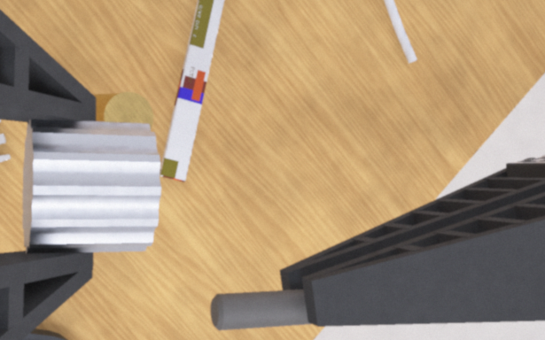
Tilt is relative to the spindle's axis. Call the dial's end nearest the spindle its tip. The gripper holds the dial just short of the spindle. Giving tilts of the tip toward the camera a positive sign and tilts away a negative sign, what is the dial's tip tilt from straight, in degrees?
-2°
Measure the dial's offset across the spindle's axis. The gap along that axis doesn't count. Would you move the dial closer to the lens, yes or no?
No
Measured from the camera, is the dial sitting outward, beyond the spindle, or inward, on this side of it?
Inward
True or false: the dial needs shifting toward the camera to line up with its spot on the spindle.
False
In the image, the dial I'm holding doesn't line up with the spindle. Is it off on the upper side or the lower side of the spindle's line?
upper
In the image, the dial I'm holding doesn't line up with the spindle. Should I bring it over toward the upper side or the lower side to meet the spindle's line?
lower
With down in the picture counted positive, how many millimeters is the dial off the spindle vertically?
-25 mm
